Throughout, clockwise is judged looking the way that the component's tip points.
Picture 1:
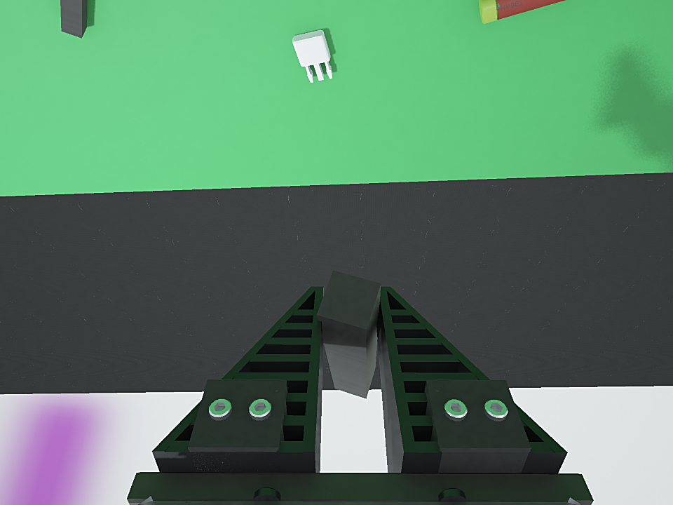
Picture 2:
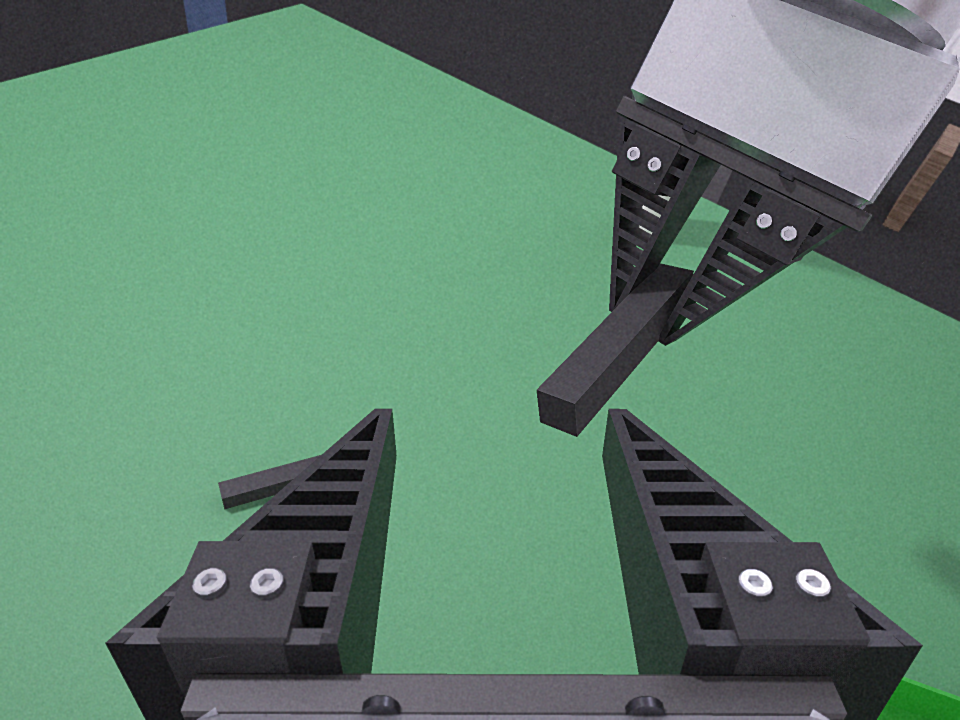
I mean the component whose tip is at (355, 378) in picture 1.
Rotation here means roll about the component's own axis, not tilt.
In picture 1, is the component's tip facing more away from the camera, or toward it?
away
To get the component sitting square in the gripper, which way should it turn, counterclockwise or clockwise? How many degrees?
counterclockwise, 18 degrees
